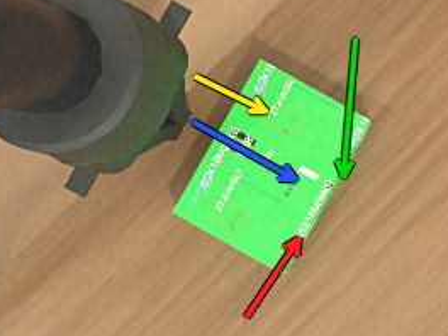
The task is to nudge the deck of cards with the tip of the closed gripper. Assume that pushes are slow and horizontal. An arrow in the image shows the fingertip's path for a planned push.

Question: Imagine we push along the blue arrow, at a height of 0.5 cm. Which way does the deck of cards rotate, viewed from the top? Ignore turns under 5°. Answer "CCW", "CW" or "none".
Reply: none

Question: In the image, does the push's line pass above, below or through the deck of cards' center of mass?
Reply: Through it

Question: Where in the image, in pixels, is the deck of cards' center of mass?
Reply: (273, 167)
